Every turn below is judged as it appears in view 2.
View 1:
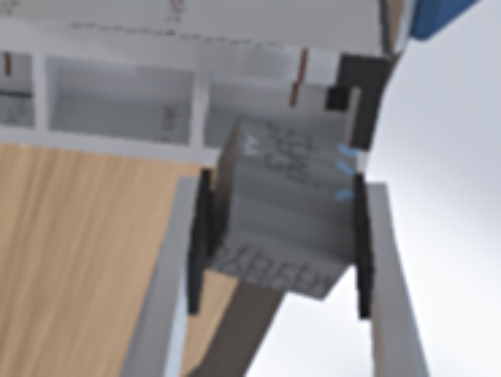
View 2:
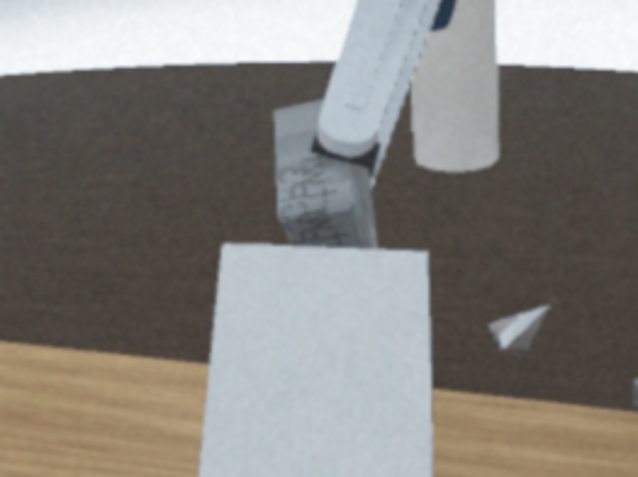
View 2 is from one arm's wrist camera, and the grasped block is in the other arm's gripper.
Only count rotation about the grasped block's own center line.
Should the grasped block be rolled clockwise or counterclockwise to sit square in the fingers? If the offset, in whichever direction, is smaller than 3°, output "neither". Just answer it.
clockwise

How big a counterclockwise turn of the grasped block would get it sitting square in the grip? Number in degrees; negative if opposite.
-21
